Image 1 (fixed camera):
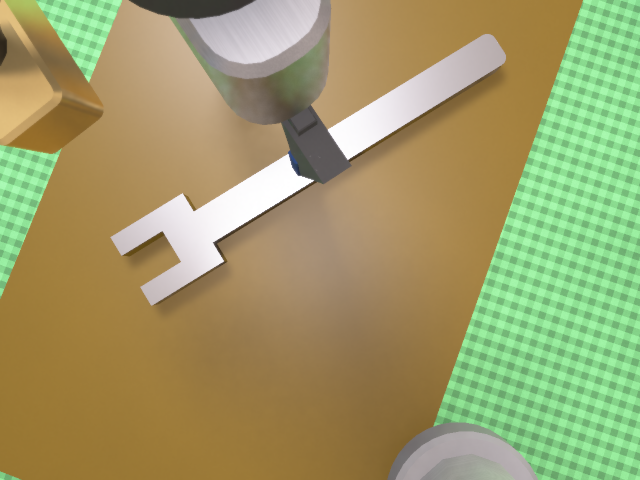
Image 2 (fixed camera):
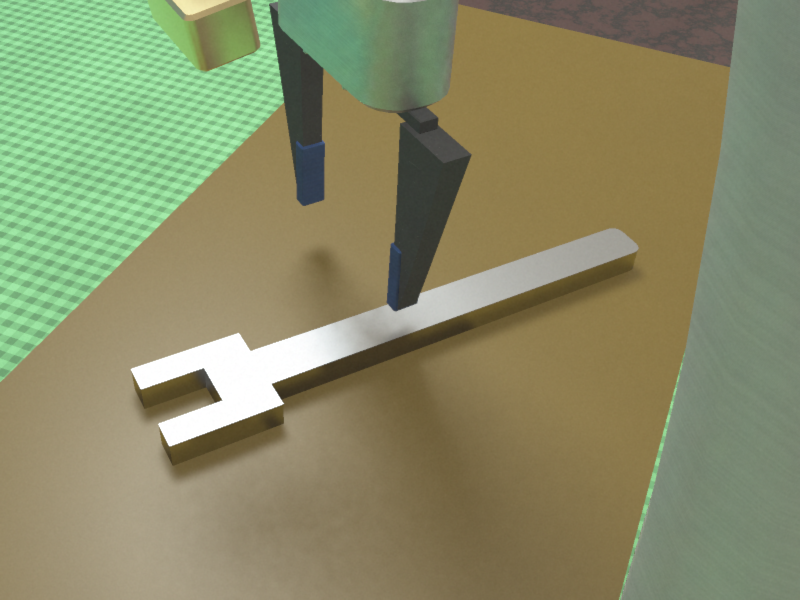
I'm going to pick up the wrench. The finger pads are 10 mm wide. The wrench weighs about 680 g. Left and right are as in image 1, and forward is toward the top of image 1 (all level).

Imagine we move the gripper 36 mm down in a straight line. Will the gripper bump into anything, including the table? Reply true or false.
true
